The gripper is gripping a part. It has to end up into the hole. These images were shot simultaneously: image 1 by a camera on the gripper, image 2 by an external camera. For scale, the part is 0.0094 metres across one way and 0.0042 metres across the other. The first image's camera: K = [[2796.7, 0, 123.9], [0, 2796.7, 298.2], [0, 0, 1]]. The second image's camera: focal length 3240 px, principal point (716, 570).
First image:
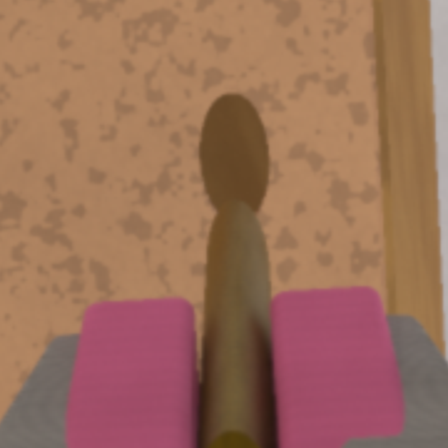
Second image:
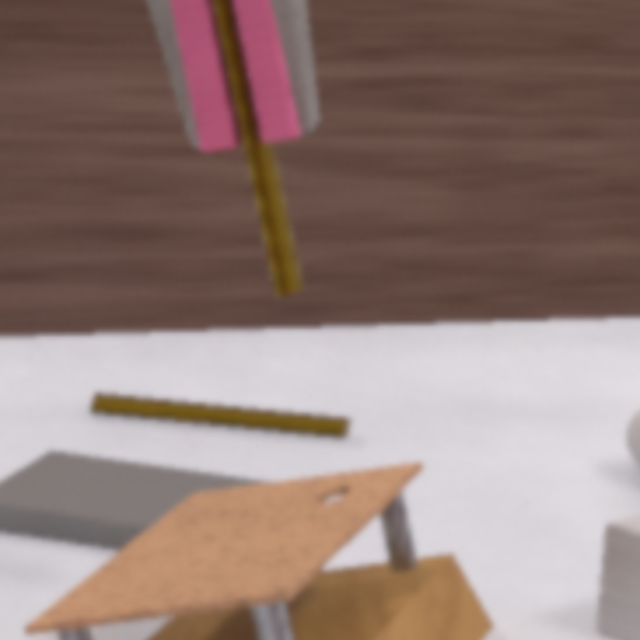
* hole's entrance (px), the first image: (234, 159)
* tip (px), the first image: (238, 268)
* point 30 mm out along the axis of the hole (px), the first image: (235, 242)
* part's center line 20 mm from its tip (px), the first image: (238, 344)
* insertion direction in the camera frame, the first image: [0.04, -0.24, 0.97]
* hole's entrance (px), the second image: (332, 494)
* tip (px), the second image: (289, 291)
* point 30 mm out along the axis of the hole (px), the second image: (297, 324)
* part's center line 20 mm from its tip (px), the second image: (264, 174)
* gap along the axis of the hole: 35.8 mm
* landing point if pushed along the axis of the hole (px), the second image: (332, 495)
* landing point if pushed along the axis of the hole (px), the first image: (236, 166)
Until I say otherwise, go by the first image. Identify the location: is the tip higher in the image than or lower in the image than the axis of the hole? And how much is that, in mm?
0.5 mm lower
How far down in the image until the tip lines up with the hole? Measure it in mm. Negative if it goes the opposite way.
-0.5
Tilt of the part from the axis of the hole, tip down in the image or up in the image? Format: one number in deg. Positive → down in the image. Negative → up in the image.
0
